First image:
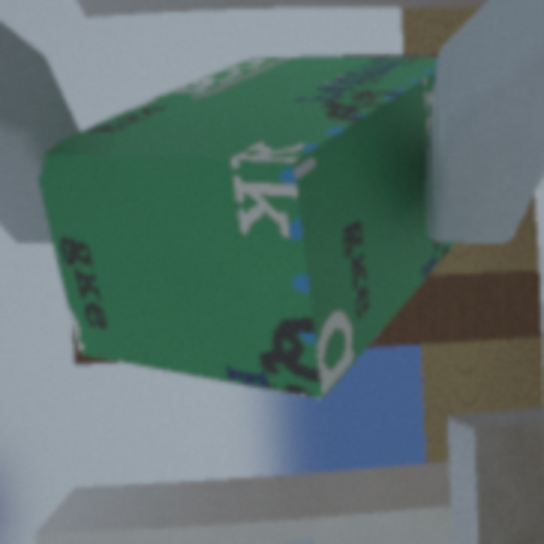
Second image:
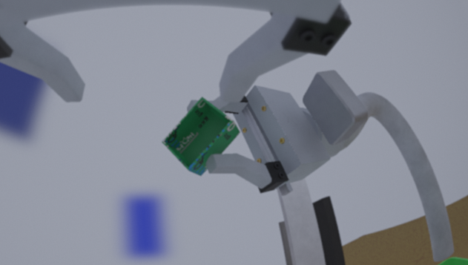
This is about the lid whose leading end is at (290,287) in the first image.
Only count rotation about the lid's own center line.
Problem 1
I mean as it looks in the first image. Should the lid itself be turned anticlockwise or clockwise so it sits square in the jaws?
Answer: Anticlockwise
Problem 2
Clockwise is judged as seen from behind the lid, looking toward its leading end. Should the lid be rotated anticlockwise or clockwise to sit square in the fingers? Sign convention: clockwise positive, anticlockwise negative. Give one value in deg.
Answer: -24.1
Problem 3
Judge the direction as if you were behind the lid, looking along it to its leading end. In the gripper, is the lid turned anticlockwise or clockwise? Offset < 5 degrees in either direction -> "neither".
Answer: Clockwise
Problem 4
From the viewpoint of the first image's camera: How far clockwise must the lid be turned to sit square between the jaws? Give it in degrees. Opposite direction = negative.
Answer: -24.1
